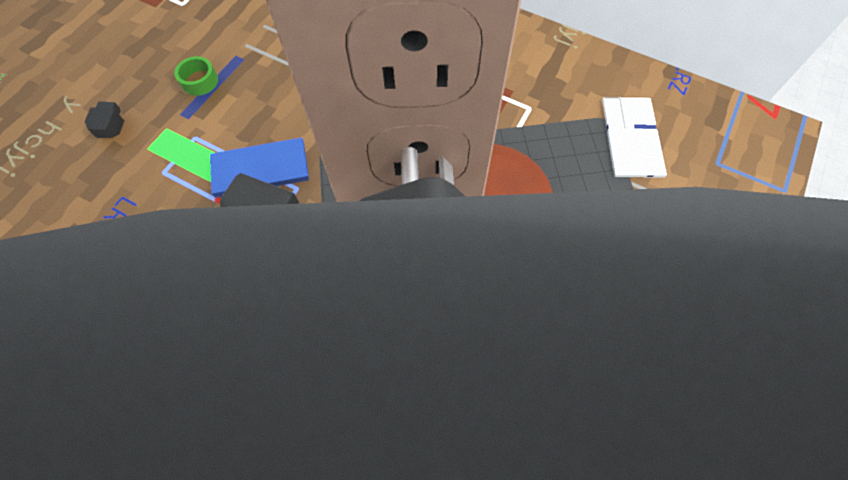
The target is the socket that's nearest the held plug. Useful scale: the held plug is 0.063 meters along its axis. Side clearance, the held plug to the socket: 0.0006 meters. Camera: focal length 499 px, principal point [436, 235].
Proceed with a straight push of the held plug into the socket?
No. Roll the held plug 29° clockwise, as seen from its tail end. Then push it straight in.
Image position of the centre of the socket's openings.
[418, 158]
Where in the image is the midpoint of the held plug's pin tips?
[418, 159]
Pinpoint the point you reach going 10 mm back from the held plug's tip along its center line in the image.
[420, 188]
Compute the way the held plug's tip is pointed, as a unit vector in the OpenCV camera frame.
[-0.07, -0.91, 0.41]
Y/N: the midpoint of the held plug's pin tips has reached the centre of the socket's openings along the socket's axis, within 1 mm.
Yes
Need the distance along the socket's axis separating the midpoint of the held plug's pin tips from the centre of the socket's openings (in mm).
0.3 mm
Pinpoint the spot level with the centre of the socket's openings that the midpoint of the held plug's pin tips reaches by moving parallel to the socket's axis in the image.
[418, 159]
